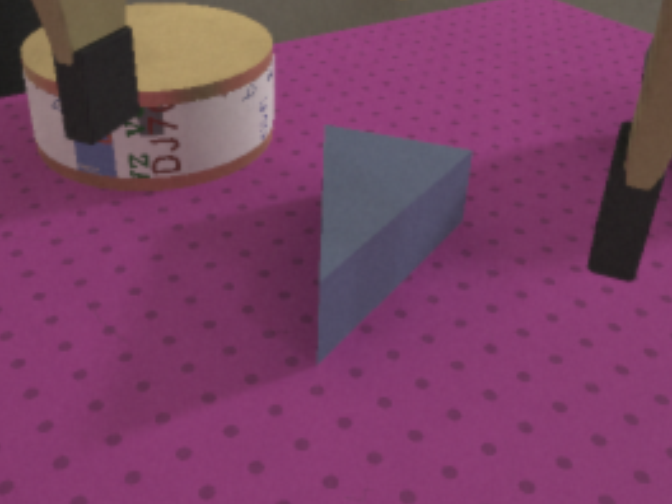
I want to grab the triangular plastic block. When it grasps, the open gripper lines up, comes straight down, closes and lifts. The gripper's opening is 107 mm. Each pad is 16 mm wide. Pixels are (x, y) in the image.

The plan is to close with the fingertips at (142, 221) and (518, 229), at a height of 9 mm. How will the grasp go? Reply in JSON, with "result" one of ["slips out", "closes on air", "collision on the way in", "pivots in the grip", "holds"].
{"result": "holds"}
